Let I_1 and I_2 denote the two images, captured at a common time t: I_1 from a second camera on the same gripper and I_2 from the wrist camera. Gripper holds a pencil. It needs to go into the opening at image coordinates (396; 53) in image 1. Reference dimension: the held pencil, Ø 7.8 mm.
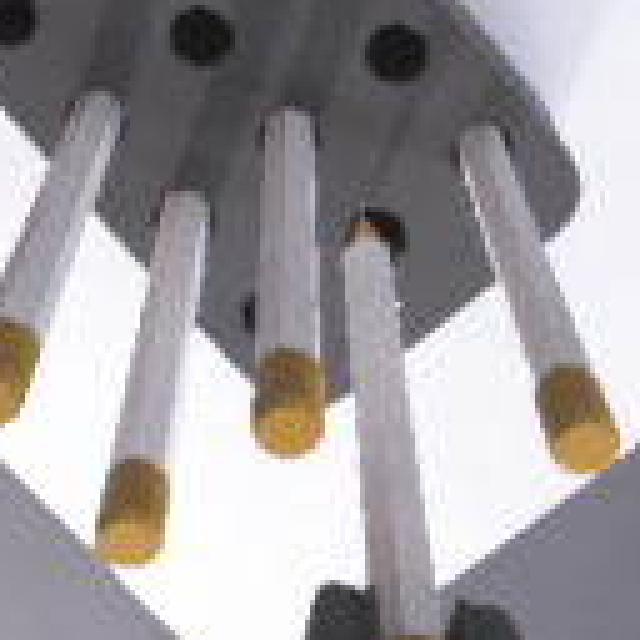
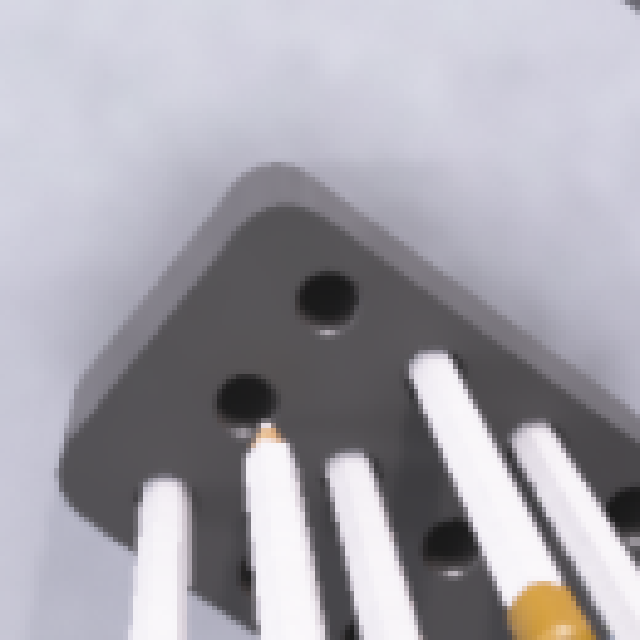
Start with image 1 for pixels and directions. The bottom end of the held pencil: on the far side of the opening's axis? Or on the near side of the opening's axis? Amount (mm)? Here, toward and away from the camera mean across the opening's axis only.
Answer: 26.0 mm to the far side
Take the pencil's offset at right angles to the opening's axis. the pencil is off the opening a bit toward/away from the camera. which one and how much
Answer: away, 26.0 mm
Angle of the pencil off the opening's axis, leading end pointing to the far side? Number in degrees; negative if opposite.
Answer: 0
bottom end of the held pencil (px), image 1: (362, 220)
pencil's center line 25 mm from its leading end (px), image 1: (368, 277)
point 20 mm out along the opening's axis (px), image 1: (404, 87)
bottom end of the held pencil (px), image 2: (265, 425)
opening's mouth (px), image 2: (270, 574)
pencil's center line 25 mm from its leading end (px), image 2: (272, 478)
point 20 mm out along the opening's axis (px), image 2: (275, 625)
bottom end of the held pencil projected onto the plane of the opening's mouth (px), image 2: (265, 421)
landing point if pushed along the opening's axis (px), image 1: (362, 217)
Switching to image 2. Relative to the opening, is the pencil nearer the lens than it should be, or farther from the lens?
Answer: Nearer
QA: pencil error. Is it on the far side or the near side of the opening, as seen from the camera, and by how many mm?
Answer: Near side, 27.6 mm
